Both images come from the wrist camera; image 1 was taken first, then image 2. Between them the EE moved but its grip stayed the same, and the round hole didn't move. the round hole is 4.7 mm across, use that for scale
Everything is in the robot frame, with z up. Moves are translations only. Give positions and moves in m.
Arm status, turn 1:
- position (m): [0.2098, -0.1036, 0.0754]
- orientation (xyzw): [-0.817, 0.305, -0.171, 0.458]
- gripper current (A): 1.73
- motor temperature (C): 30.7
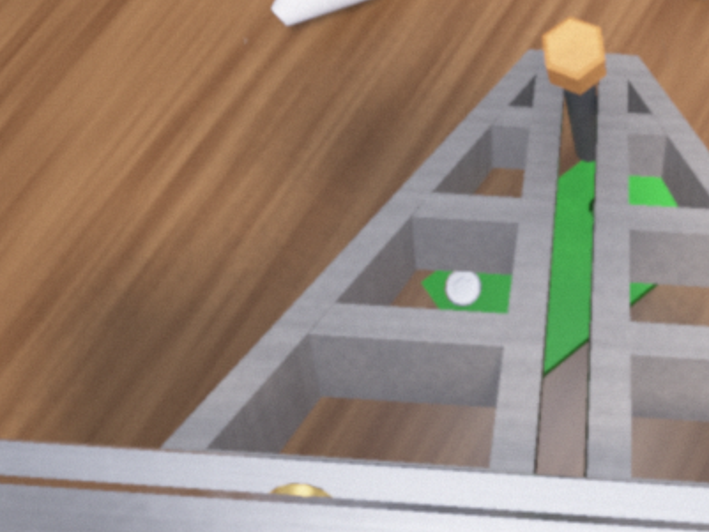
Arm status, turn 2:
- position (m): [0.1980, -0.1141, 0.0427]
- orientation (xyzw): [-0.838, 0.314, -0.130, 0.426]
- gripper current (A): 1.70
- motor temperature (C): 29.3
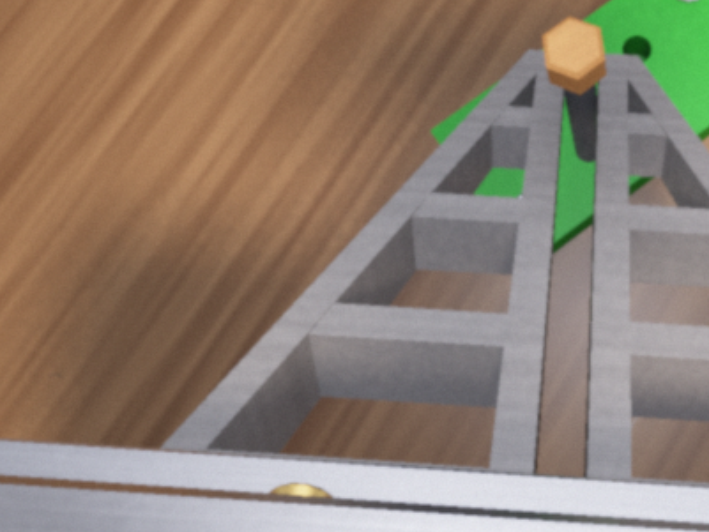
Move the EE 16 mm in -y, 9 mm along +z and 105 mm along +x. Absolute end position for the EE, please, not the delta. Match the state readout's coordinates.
[0.3030, -0.1301, 0.0517]
